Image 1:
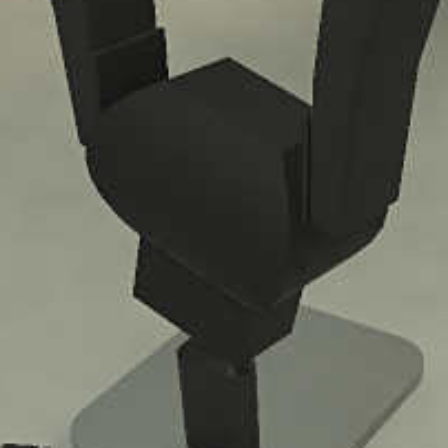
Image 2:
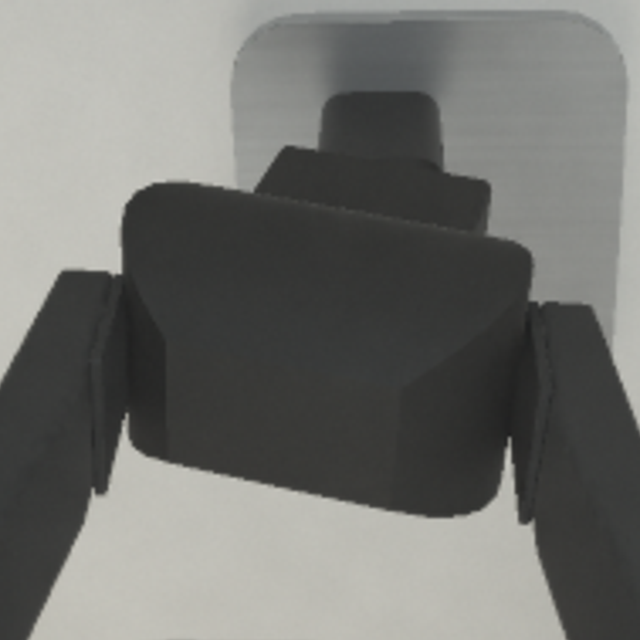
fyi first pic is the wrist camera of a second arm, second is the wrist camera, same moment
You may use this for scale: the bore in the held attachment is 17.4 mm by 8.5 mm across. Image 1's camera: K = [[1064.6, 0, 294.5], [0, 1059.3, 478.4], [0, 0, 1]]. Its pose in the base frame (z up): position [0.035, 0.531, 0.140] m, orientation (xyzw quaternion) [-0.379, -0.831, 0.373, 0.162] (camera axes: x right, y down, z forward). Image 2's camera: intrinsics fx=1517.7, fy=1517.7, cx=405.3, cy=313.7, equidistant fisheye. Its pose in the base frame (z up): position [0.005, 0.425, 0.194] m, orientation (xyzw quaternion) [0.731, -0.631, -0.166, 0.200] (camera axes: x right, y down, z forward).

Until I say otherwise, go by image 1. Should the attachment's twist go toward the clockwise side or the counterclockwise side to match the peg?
counterclockwise

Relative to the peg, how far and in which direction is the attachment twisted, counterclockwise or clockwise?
It's twisted 6° clockwise.

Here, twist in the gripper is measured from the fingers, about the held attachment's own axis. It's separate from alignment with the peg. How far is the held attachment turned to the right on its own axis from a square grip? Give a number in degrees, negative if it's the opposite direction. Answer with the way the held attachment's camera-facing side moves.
0

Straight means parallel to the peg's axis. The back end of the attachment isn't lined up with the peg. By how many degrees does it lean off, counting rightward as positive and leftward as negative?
+12°

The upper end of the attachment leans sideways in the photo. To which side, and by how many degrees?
Right, 12°

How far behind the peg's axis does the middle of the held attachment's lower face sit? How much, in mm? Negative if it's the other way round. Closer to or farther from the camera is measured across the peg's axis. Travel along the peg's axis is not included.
0.4

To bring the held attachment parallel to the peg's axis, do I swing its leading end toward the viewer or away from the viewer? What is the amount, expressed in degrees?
Toward, 7°
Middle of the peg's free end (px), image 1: (215, 349)
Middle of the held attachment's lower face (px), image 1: (212, 313)
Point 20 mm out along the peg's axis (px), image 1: (207, 252)
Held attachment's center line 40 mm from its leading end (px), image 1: (252, 106)
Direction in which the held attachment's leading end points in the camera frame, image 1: [-0.20, 0.66, 0.72]
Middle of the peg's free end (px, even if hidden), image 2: (379, 191)
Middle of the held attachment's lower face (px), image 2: (381, 221)
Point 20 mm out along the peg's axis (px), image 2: (378, 271)
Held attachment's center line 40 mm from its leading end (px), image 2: (281, 422)
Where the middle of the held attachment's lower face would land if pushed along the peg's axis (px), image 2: (381, 194)
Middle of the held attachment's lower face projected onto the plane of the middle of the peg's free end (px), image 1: (215, 348)

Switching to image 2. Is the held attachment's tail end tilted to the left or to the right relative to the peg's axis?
Left

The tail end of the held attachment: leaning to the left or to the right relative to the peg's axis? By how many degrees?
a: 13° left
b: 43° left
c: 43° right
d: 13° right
a
